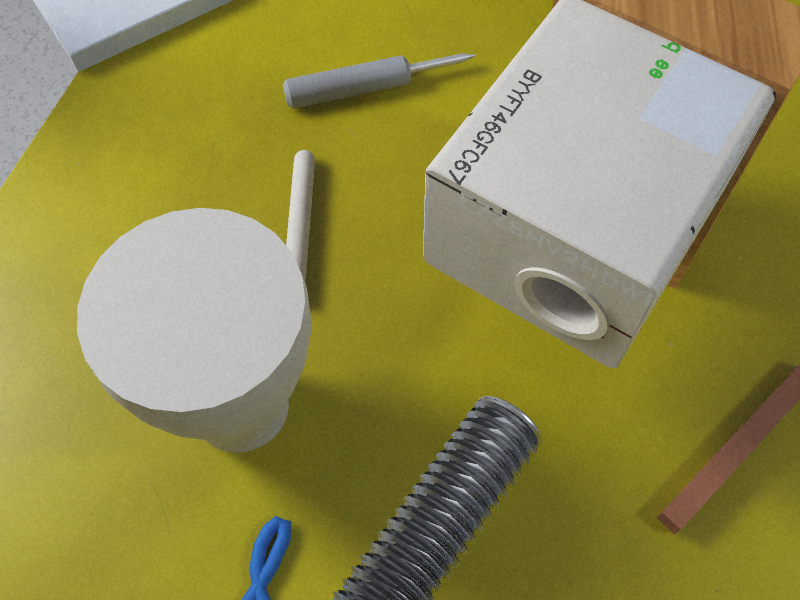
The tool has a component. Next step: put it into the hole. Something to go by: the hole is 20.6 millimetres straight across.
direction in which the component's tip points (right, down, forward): [0.59, -0.69, 0.41]
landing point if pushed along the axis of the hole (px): (591, 295)
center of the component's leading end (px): (510, 420)
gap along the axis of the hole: 42.4 mm
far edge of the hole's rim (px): (551, 319)
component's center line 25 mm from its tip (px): (454, 498)
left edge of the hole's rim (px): (528, 286)
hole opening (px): (559, 306)
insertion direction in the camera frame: [0.56, -0.74, 0.37]
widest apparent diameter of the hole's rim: 73 px
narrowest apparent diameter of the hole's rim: 33 px
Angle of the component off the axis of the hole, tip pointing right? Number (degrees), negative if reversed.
3
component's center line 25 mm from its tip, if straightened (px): (457, 502)
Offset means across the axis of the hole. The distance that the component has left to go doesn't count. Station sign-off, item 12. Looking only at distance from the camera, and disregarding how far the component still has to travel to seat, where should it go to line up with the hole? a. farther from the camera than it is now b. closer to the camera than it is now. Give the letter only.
a
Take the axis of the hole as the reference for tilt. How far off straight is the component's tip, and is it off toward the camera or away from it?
3°, away from the camera
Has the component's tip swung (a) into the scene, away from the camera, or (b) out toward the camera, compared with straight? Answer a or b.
a
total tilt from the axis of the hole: 4°
